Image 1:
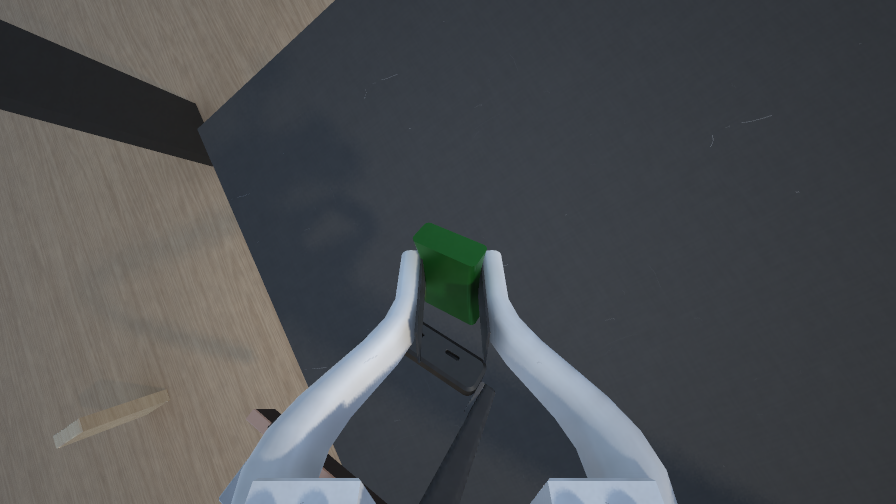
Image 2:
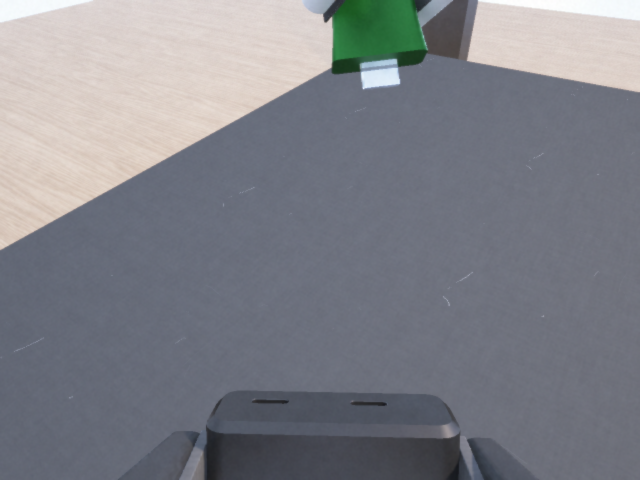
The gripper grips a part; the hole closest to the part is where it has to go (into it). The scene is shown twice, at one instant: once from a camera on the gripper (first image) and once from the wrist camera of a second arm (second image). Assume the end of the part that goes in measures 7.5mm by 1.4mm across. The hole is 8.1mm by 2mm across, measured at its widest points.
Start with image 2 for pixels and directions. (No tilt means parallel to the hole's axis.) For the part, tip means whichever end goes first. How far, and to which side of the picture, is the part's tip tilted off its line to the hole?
8° to the right
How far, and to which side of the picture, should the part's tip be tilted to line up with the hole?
8° to the left
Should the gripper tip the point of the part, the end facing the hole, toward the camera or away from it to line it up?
Away from it
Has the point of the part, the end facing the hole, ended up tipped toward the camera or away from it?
Toward the camera
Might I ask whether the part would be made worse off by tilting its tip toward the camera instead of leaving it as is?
Yes
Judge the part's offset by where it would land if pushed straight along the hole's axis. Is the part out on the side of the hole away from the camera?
No
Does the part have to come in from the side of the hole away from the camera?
No
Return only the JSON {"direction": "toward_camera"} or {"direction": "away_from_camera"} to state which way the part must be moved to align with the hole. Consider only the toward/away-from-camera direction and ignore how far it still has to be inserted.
{"direction": "away_from_camera"}
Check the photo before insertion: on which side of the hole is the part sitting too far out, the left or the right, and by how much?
The right, 1.4 mm
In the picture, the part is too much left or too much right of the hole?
Too much right
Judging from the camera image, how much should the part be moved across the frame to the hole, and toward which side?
1.4 mm toward the left
